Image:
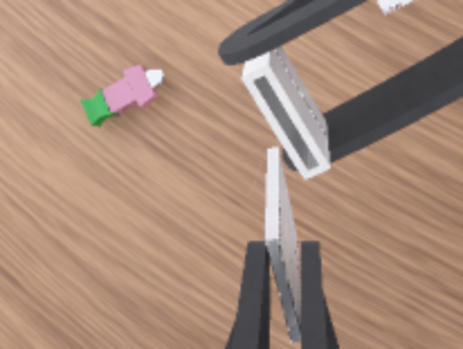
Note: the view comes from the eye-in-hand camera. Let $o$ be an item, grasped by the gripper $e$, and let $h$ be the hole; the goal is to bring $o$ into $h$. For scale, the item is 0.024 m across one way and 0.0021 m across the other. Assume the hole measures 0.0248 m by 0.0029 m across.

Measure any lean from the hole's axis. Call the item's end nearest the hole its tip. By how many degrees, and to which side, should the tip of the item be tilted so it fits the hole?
1.6° to the right

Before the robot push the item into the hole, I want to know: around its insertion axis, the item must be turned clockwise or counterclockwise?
Counterclockwise

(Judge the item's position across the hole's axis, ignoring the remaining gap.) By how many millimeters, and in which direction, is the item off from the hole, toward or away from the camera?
11.9 mm away from the camera

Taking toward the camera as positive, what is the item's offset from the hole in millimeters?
-11.9 mm

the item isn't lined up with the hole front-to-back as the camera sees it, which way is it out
back, away from the camera

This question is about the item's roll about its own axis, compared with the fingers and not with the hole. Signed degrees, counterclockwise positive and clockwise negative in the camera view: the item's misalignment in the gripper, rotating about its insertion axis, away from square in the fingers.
9.2°

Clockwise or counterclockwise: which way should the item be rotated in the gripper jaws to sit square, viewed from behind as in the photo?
Clockwise
